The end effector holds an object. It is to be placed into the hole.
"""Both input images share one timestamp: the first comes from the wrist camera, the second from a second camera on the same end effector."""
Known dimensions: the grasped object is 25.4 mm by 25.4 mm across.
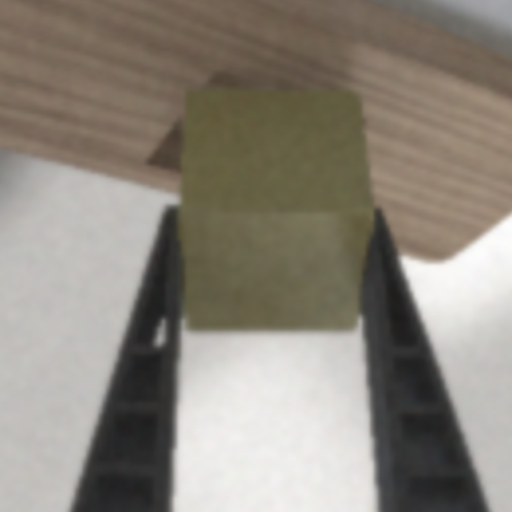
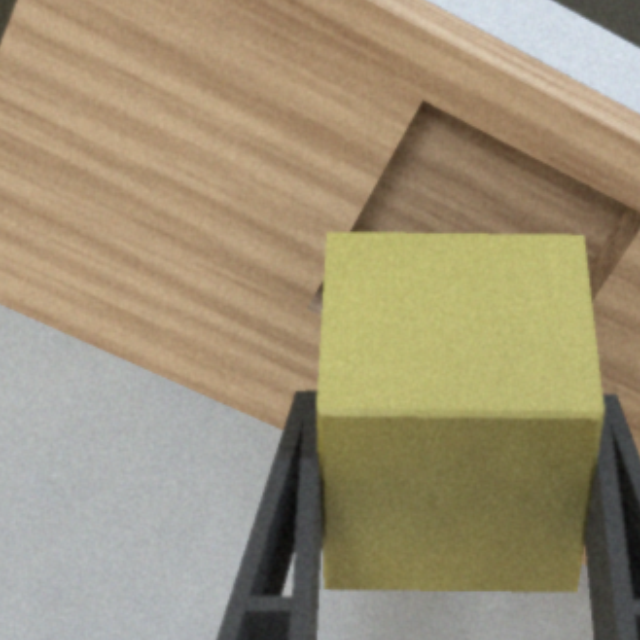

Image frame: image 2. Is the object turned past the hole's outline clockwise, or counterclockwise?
counterclockwise
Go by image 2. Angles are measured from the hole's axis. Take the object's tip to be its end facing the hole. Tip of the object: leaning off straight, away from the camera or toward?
Toward
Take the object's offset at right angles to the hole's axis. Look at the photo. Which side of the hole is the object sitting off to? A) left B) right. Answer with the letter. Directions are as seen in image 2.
A
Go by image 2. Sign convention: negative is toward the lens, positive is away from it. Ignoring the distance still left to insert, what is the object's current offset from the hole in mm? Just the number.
4
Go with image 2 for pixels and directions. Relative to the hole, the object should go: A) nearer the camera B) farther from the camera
A
